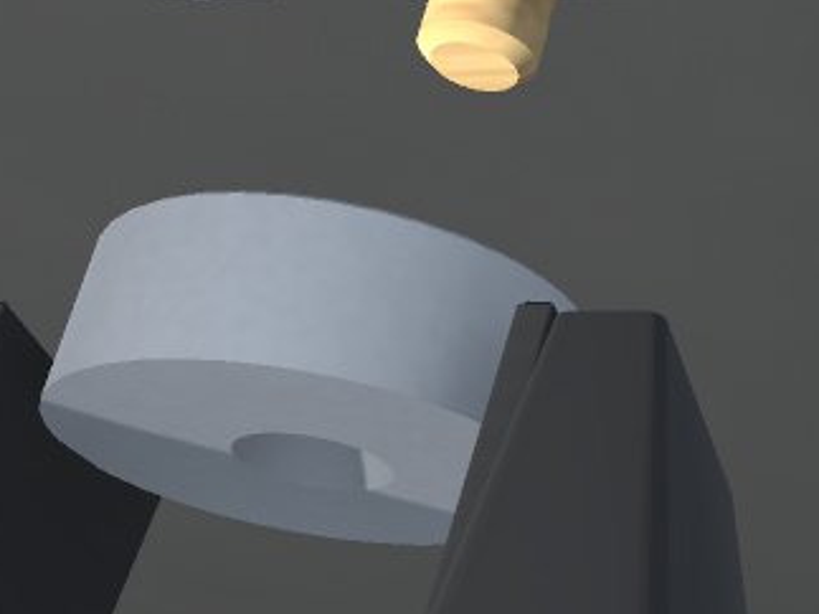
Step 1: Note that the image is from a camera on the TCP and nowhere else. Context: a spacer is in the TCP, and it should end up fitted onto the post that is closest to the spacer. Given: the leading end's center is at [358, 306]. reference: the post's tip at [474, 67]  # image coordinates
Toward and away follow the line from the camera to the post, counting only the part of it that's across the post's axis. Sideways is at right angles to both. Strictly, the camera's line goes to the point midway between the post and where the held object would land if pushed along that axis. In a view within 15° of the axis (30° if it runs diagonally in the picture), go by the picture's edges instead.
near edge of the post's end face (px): [480, 45]
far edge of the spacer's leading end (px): [336, 387]
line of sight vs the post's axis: 59°
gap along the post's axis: 13.9 mm
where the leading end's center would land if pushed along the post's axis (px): [428, 74]
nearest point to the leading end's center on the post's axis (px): [406, 300]

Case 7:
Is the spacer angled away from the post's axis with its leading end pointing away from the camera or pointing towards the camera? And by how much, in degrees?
0°

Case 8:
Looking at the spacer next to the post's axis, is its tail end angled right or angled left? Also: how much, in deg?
1° right

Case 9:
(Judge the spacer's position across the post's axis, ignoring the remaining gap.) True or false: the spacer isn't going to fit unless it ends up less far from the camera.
True

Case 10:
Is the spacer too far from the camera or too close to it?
Too far from the camera, by 2.1 mm.
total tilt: 1°
